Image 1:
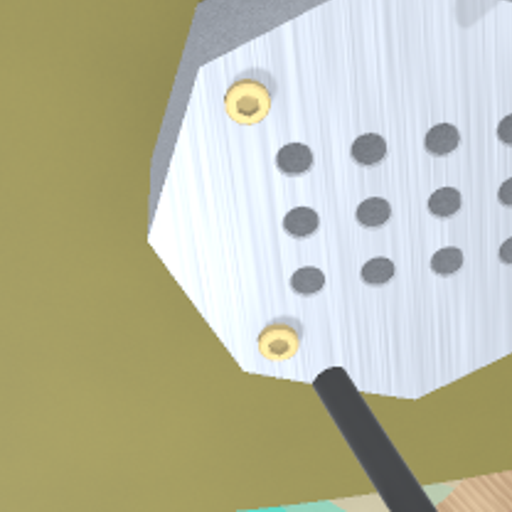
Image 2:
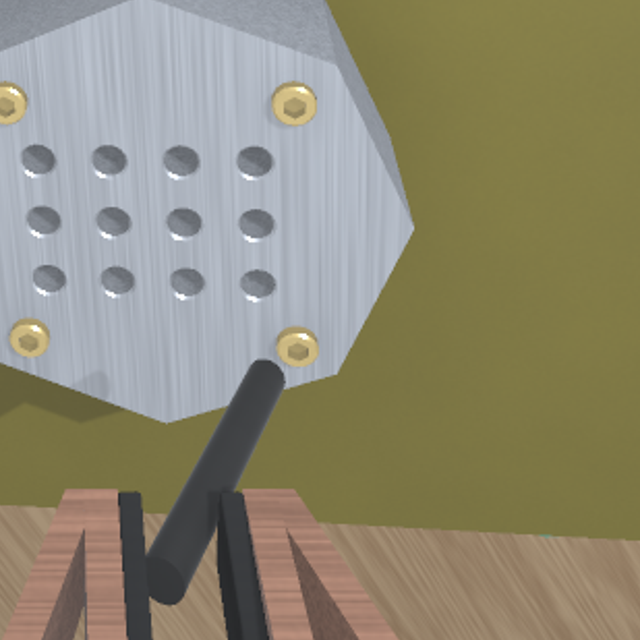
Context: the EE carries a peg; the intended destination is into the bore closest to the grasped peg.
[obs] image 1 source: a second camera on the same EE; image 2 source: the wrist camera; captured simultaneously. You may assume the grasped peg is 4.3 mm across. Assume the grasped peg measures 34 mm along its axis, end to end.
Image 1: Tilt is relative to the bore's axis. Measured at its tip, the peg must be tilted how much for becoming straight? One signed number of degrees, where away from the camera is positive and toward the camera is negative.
+13.7°
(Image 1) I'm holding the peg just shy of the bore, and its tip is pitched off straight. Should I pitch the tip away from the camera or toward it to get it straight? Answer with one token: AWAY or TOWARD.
AWAY
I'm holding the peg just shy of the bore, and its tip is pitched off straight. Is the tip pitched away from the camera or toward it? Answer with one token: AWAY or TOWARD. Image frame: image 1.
TOWARD
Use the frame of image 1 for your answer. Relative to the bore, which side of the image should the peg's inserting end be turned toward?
Right
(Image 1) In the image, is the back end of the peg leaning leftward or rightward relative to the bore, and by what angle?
Rightward, 16.9°
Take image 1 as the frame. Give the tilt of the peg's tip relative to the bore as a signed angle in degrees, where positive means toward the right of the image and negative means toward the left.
-16.9°
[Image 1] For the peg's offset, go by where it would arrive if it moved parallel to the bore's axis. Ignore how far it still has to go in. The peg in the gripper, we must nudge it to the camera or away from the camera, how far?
To the camera, 3 mm.
